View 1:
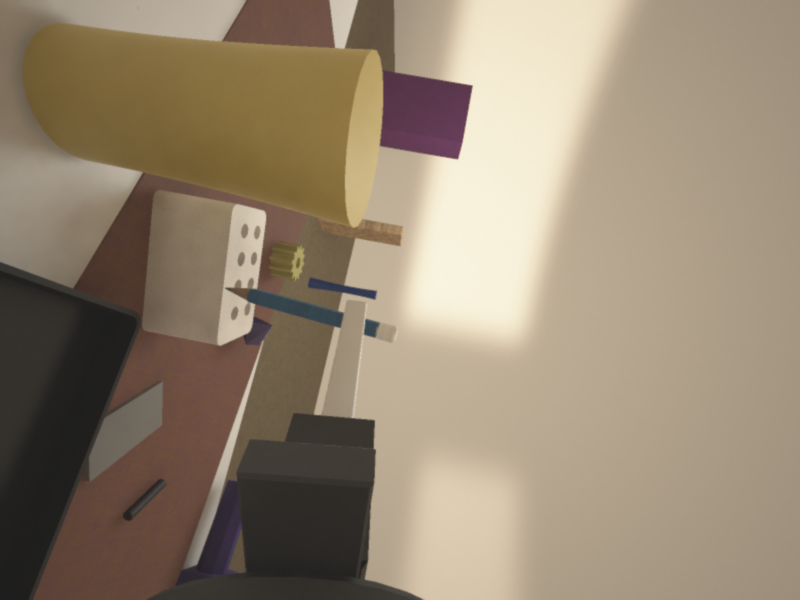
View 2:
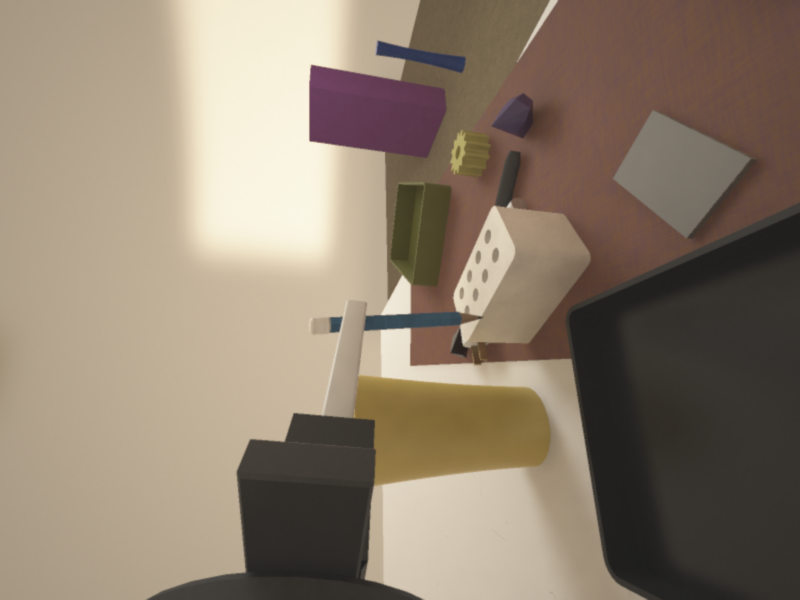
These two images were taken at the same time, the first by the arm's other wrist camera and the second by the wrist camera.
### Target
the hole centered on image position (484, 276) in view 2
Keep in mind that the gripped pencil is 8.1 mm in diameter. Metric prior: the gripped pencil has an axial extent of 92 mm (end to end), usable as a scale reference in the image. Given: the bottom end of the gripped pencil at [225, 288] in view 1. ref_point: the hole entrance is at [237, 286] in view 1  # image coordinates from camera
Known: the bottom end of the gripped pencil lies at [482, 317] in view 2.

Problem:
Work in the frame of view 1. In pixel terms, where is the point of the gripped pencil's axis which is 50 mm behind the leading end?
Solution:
[314, 312]
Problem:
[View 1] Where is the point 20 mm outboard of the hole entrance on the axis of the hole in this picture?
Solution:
[270, 292]
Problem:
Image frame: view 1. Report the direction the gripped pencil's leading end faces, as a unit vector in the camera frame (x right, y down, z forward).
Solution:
[-0.95, -0.25, 0.18]
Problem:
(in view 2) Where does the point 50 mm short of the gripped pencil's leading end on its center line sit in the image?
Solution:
[395, 321]
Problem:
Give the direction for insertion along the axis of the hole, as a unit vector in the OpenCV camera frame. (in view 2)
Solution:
[0.98, 0.05, 0.21]
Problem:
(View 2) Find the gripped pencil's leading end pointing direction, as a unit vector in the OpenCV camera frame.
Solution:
[0.94, -0.03, 0.34]
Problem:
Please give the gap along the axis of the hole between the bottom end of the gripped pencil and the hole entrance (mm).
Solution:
7.8 mm
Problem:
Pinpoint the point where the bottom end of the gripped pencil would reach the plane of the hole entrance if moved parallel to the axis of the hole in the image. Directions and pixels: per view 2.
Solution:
[496, 317]
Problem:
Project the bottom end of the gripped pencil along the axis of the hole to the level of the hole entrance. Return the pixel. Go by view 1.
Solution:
[210, 285]
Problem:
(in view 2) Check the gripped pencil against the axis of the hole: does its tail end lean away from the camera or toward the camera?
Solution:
Toward
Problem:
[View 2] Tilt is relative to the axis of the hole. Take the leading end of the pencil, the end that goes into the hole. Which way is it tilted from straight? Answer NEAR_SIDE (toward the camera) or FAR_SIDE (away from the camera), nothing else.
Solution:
FAR_SIDE
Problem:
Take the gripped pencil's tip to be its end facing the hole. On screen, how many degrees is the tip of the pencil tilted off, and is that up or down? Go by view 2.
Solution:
4°, up
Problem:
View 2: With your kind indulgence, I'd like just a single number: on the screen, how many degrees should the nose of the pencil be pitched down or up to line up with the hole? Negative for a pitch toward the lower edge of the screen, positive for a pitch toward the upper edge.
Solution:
-4°
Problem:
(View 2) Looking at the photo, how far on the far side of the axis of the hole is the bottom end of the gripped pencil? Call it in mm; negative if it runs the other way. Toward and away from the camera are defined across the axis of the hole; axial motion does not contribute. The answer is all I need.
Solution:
-17.6
